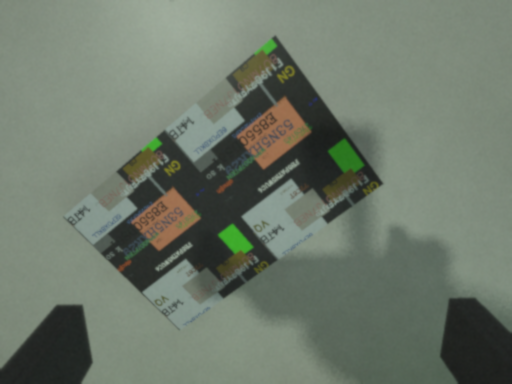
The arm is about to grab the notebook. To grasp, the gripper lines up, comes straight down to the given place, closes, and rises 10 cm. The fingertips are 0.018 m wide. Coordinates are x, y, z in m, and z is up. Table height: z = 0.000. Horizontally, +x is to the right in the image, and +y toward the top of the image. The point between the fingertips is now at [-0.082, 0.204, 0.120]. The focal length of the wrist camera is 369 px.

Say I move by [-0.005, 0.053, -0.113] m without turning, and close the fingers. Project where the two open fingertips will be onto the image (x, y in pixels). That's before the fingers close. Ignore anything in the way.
[159, 101] and [341, 99]

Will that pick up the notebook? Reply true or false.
false

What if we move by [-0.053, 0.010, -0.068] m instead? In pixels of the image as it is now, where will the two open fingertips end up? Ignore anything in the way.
[29, 209] and [246, 206]
